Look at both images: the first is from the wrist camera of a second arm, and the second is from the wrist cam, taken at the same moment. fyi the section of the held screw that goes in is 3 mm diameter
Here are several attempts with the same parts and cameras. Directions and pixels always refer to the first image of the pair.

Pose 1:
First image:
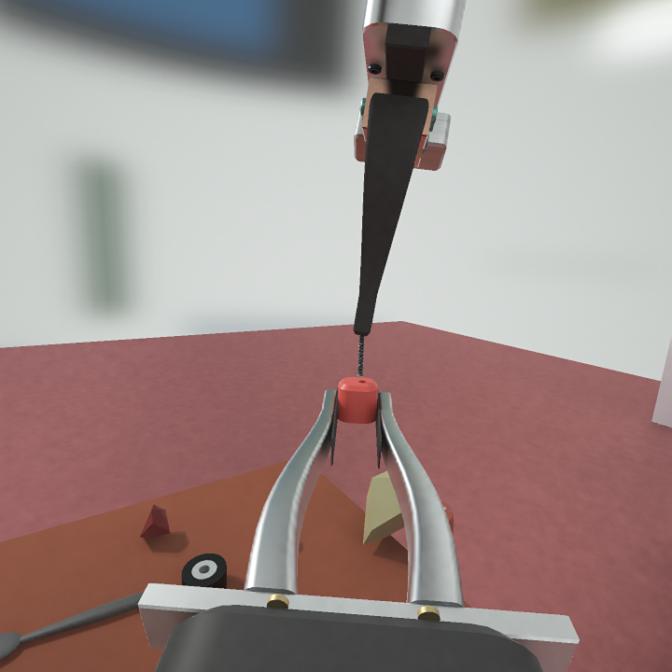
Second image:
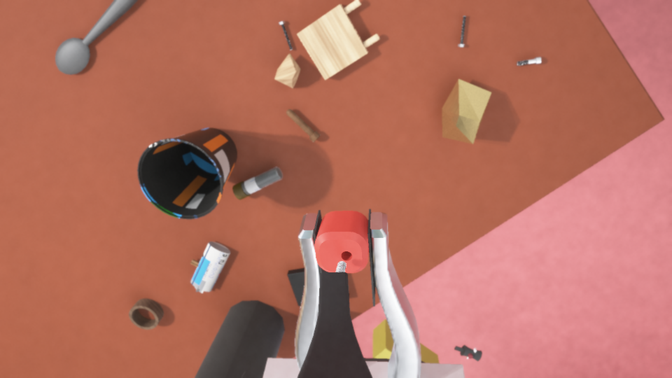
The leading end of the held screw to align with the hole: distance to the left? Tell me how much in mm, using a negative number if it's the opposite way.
-1.4
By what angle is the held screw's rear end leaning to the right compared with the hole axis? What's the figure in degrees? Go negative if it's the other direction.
1
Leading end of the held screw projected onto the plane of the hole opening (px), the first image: (359, 382)

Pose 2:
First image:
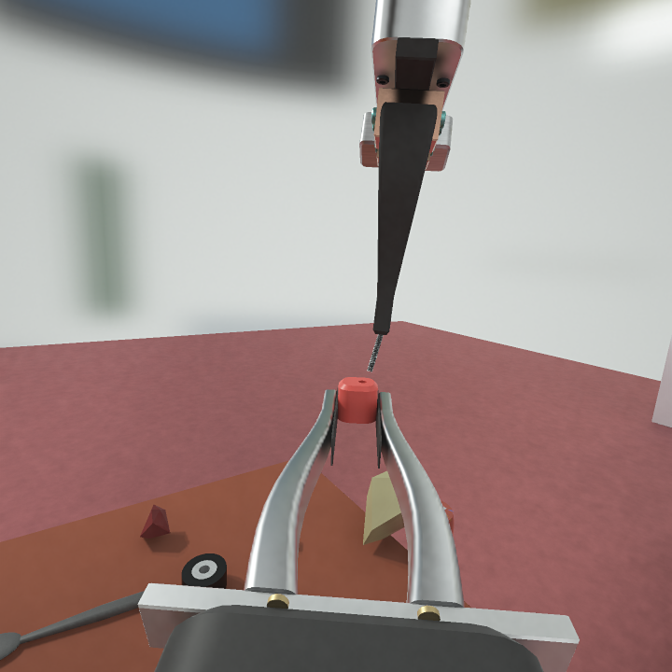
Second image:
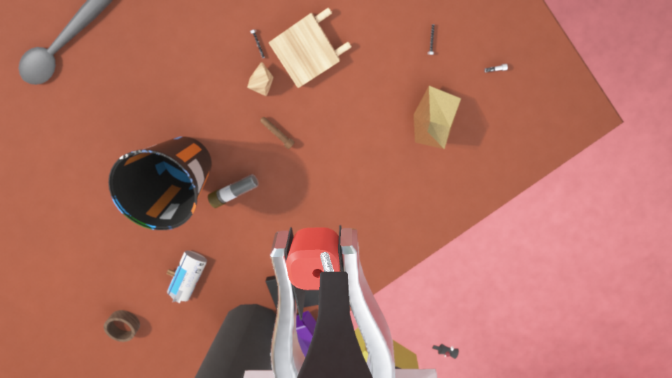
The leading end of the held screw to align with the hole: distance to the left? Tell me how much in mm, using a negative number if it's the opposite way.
3.1
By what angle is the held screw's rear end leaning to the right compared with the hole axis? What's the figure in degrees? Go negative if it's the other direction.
14
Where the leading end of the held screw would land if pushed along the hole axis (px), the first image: (369, 376)
